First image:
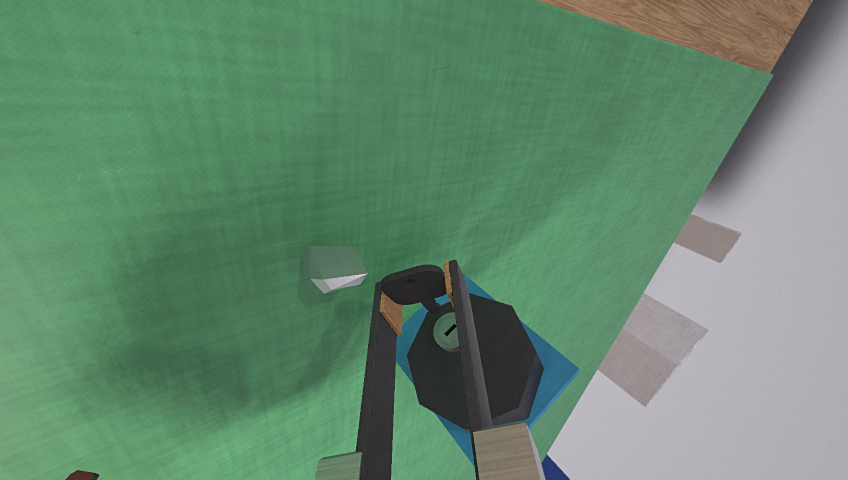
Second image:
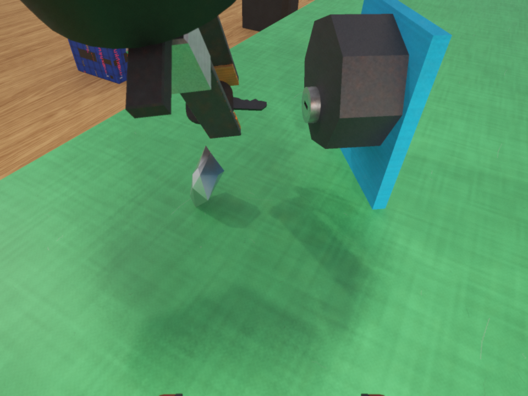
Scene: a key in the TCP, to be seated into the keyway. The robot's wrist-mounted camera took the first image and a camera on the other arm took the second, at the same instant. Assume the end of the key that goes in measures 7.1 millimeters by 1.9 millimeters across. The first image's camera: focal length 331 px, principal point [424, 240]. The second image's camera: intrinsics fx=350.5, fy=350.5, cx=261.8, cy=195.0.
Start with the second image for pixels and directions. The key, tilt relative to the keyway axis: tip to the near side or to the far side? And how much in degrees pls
2.3° to the far side

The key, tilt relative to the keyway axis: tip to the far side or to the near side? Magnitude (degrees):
2.3° to the far side

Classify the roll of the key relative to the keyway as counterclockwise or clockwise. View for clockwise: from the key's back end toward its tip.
Clockwise

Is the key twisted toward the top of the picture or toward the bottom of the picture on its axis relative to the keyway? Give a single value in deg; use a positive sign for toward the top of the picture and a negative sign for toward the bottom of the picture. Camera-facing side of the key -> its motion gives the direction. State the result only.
-32.9

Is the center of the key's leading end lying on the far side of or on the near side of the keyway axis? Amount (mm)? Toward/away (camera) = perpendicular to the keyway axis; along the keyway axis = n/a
1.5 mm to the far side

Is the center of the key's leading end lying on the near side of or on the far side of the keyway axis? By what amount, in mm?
1.5 mm to the far side

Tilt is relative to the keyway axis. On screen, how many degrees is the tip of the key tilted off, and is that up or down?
4.5°, down

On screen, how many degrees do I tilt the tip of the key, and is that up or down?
4.5°, up

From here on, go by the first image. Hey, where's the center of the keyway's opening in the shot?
[450, 330]

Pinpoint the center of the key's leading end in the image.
[439, 311]

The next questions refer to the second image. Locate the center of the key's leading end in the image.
[266, 104]

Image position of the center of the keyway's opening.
[306, 105]

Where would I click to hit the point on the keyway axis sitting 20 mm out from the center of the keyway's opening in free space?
[270, 106]

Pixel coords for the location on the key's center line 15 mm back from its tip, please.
[239, 103]

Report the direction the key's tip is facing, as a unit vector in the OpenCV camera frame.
[0.98, -0.01, 0.19]

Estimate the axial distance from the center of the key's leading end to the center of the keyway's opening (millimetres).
22.1

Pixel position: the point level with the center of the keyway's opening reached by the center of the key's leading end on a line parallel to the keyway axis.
[305, 102]

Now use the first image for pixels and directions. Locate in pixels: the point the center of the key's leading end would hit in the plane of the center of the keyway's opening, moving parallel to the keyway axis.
[453, 327]

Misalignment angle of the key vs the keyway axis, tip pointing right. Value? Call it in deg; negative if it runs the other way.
-3.3
